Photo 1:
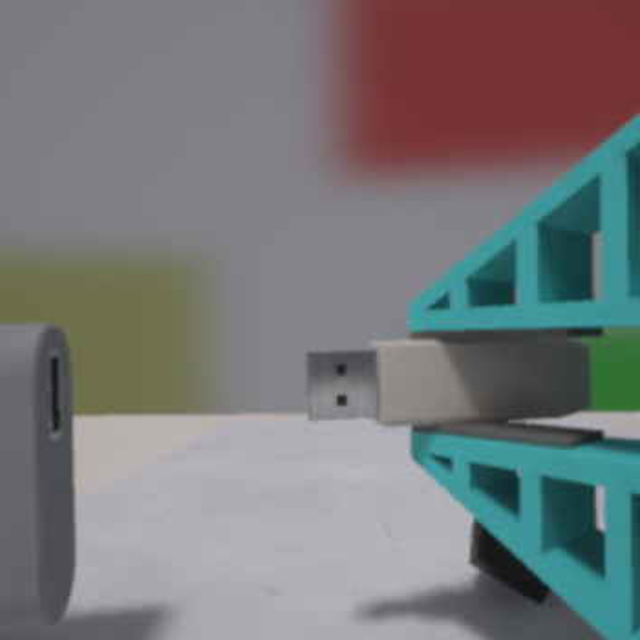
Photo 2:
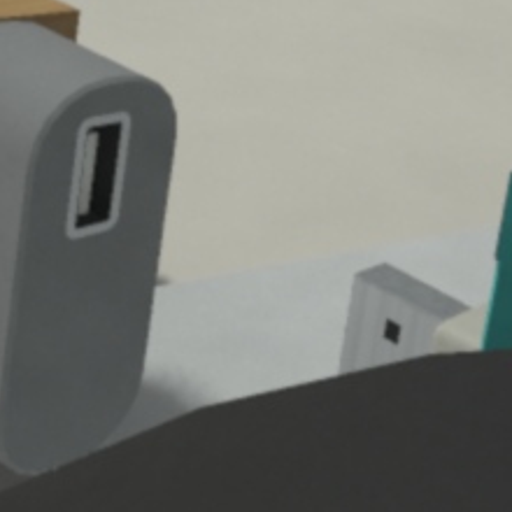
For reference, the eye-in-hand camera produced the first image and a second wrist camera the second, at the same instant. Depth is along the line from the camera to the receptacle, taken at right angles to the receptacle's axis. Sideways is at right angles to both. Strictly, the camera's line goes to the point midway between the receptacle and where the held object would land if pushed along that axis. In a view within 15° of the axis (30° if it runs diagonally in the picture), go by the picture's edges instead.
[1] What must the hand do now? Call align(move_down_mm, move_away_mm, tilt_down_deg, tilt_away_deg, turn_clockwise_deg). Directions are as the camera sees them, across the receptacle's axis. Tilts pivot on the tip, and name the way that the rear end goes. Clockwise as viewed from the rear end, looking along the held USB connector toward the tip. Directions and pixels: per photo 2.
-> align(0.0, 0.1, 0, 0, 0)
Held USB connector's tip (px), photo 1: (307, 385)
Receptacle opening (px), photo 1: (55, 393)
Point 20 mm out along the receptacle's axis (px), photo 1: (182, 389)
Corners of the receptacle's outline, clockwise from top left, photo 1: (49, 356), (58, 355), (60, 429), (51, 433)
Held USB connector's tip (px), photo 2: (359, 325)
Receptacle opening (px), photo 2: (98, 174)
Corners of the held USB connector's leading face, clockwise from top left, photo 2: (352, 272), (384, 260), (365, 375), (333, 391)
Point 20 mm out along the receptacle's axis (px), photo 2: (214, 241)
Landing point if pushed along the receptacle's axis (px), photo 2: (97, 175)
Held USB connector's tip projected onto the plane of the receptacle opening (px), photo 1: (54, 393)
